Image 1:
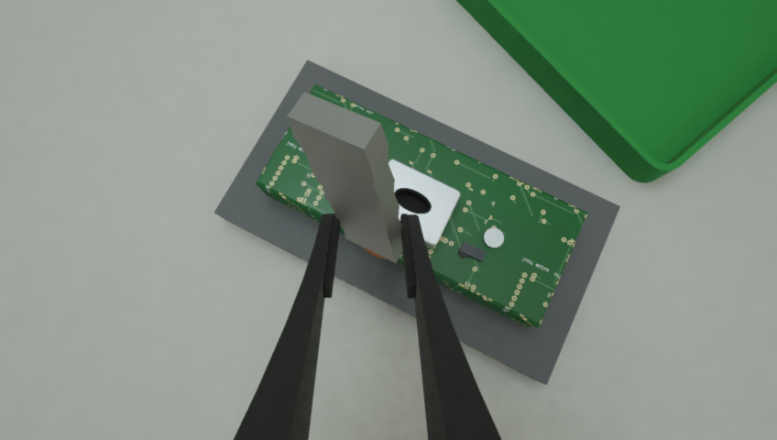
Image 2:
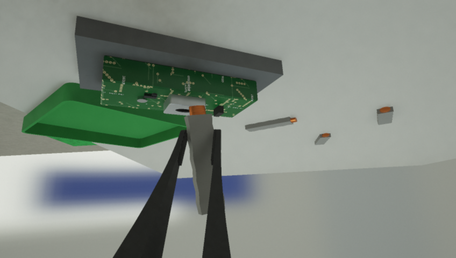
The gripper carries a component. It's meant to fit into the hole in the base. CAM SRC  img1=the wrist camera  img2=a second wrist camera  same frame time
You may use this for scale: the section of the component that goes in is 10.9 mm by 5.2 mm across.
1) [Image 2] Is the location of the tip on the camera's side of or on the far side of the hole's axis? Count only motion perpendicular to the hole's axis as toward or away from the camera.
camera's side
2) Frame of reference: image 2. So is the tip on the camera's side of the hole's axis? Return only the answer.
yes
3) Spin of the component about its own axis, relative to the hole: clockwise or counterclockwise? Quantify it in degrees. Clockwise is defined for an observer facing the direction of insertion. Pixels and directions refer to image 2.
1.2° clockwise
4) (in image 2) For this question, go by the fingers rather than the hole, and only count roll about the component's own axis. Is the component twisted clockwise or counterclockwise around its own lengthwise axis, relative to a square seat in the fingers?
clockwise
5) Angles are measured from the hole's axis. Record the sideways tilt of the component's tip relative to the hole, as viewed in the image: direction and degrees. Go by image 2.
Left, 6.9°
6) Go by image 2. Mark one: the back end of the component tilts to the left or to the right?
right
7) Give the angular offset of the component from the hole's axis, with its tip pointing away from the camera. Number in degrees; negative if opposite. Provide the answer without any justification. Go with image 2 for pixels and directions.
-9.3
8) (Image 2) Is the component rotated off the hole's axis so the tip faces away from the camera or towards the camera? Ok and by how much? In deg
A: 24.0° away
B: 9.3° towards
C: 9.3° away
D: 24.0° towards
B
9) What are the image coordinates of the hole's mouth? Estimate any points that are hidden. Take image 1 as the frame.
(412, 200)
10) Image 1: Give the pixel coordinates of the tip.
(378, 248)
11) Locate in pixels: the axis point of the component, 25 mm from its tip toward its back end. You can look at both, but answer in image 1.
(366, 215)
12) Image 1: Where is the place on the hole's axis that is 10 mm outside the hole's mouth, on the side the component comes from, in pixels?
(414, 191)
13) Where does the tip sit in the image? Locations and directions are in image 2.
(196, 106)
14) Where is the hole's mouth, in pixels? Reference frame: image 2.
(184, 110)
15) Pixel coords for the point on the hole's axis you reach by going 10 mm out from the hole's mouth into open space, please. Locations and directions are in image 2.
(184, 124)
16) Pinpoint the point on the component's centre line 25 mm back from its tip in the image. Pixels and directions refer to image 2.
(202, 145)
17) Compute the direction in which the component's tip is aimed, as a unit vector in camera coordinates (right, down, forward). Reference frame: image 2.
[-0.15, -0.98, 0.09]
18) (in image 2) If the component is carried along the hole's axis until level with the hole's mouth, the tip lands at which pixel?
(196, 101)
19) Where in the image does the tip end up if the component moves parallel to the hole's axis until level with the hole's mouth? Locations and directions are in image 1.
(378, 250)
